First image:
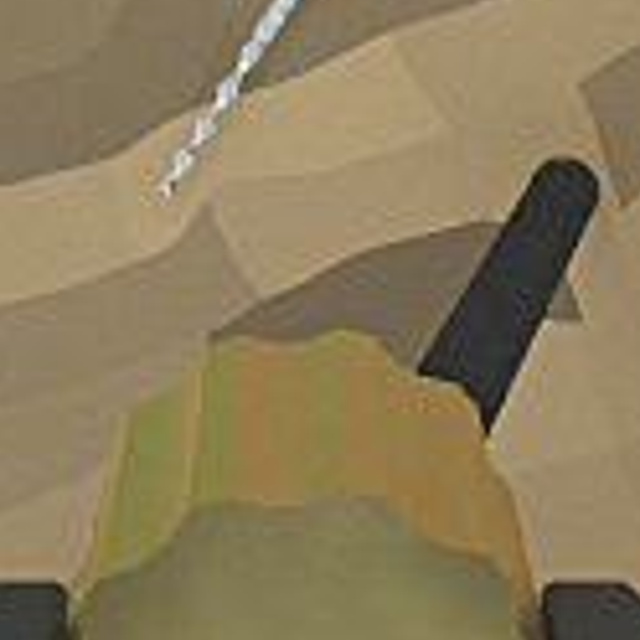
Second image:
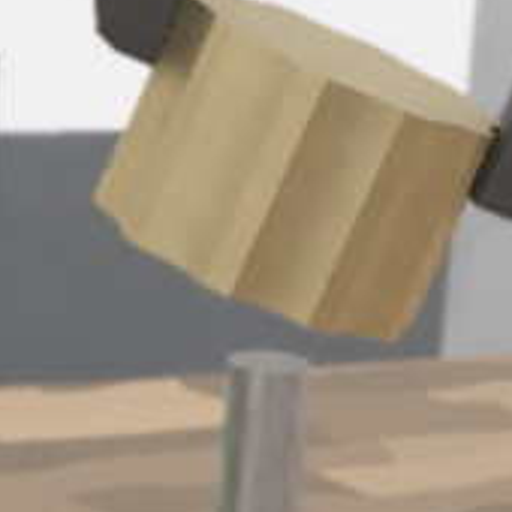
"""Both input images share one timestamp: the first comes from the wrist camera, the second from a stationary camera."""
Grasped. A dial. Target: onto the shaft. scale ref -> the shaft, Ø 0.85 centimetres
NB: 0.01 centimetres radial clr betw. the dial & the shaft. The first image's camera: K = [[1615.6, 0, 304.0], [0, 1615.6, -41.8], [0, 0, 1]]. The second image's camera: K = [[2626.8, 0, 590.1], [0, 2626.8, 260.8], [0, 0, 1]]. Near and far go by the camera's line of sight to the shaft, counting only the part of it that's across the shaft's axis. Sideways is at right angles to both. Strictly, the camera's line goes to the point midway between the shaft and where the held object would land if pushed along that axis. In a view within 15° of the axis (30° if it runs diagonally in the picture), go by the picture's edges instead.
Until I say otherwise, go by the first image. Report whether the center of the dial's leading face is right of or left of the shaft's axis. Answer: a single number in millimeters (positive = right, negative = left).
-6.7

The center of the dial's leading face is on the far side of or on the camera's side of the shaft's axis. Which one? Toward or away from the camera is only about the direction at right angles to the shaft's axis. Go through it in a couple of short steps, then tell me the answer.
The first image: leading end at (304, 517), shaft at (352, 588)
The second image: leading end at (254, 262), shaft at (270, 361)
Let g be the gap along the axis, d the offset away from the first image's camera, and s the offset to the right in the first image
s ≈ -6.7 mm
In the first image it looks -2.8 mm out along the axis: 0.61 g + 0.8 d + 0.03 s = -2.8
In the second image it looks 10.3 mm out along the axis: 0.96 g - 0.24 d - 0.1 s = 10.3
Solving: g = 7.7 mm, d = -9.2 mm
Final answer: camera's side

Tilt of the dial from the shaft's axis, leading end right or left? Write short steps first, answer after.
Leading end at (304, 517)
10 mm back along its center line: (304, 590)
If it were straight, that would be at (263, 582)
The difference has a component of 39.0 px right
At about 12.75 px/mm, that's 39.0 / 12.75 = 3.1 mm
Its tail end leans asin(3.1 / 10) = 18° that way, so its leading end points left
Final answer: left
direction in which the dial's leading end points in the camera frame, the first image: [0.00, -0.24, 0.97]
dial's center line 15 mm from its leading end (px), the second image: (311, 135)
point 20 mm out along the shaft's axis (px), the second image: (285, 170)
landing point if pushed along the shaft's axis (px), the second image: (249, 332)
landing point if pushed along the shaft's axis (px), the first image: (332, 473)
